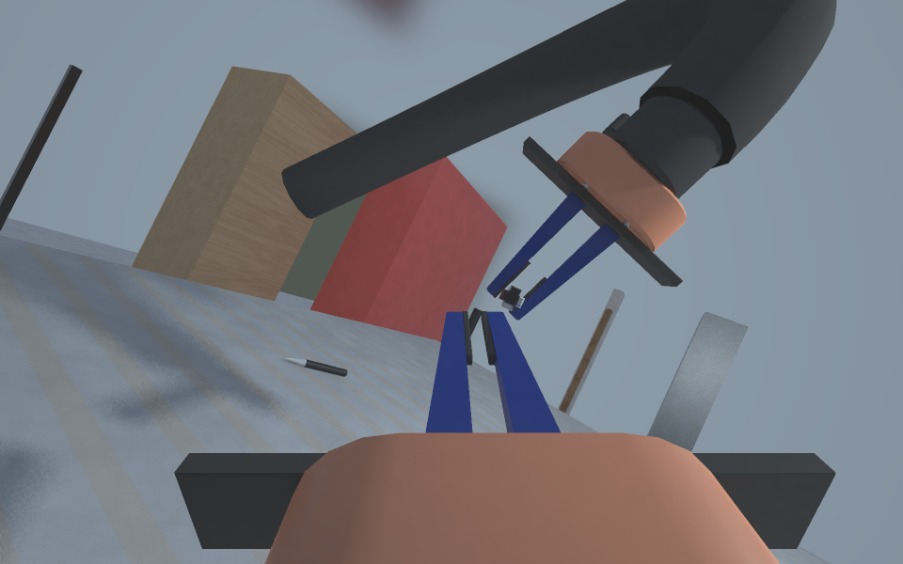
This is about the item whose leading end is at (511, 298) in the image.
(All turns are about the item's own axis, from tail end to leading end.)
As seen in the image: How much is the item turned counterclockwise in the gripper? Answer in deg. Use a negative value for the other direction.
+20.2

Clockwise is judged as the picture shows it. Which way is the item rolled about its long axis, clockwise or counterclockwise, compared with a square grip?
Counterclockwise

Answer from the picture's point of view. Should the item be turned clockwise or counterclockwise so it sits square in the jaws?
Clockwise
